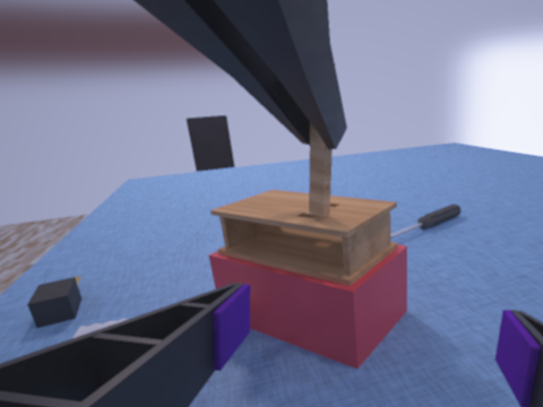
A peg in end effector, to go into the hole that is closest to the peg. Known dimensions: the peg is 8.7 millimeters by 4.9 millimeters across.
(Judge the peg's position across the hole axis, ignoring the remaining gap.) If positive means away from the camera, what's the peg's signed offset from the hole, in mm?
-3.0 mm

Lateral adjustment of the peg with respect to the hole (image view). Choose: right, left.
Left

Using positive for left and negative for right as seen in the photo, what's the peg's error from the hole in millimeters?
-5.8 mm

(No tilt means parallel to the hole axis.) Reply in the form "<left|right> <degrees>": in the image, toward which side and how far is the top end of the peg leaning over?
right 6

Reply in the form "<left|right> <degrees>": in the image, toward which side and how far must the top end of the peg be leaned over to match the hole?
left 6
